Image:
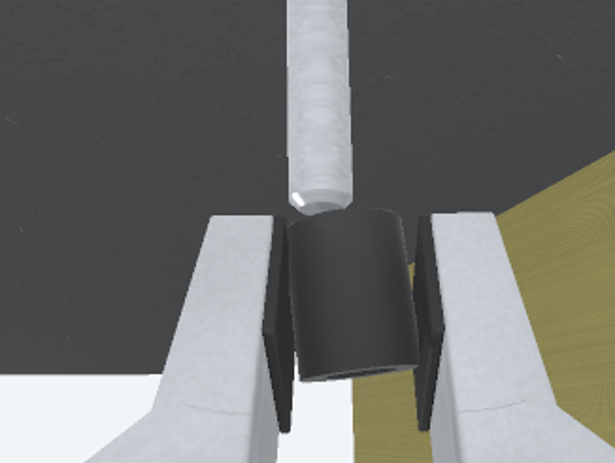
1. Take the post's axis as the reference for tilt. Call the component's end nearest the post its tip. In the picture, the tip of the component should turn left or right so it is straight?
right

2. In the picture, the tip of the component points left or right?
left

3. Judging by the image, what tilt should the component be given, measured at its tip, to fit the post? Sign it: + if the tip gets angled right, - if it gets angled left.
5°

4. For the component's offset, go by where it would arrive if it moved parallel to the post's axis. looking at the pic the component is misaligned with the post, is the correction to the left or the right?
to the left

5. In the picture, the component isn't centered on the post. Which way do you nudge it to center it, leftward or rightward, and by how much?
Leftward, 2.9 mm
